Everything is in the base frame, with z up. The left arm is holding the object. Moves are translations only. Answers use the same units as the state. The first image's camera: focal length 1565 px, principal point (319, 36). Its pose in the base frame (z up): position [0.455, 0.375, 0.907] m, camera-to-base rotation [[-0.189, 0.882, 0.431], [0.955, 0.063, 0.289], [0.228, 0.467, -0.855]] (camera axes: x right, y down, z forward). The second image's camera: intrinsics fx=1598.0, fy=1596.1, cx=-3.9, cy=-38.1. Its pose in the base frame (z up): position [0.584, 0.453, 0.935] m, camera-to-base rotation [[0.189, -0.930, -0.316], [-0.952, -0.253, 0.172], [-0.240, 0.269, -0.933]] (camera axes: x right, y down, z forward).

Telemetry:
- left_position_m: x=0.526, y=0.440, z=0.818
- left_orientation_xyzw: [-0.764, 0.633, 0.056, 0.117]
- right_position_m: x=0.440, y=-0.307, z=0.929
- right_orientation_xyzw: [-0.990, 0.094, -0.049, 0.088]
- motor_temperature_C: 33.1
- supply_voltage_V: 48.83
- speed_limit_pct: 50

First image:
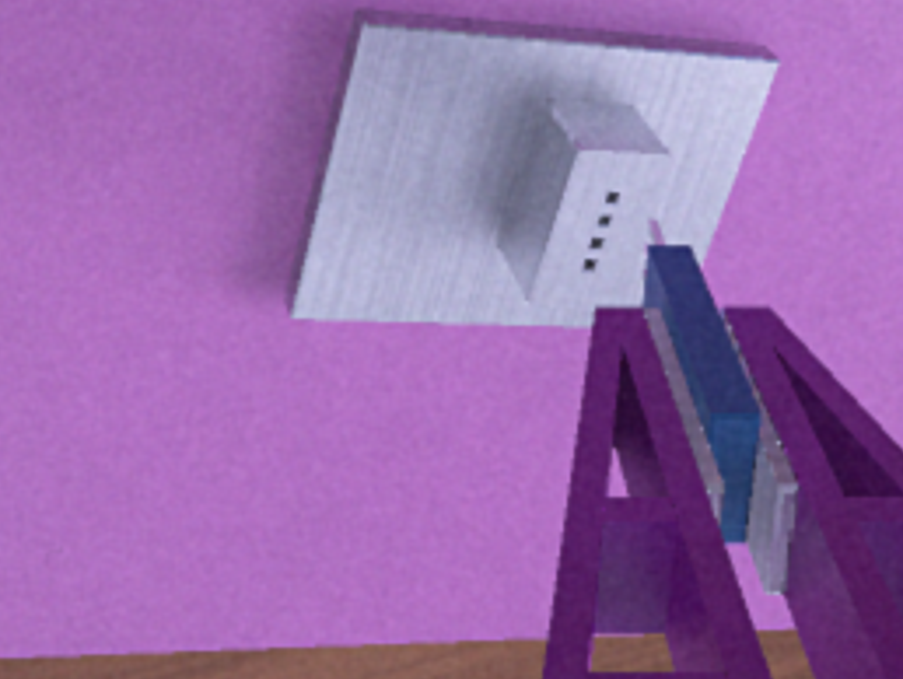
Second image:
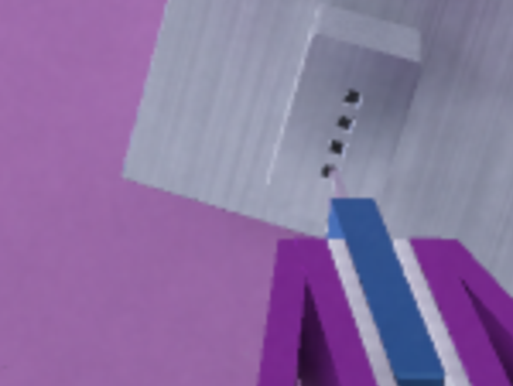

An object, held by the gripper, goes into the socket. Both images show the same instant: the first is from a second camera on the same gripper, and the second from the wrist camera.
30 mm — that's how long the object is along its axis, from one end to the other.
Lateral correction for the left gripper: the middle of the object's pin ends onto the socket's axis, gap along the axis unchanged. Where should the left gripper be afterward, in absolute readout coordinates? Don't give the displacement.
x=0.529, y=0.440, z=0.818
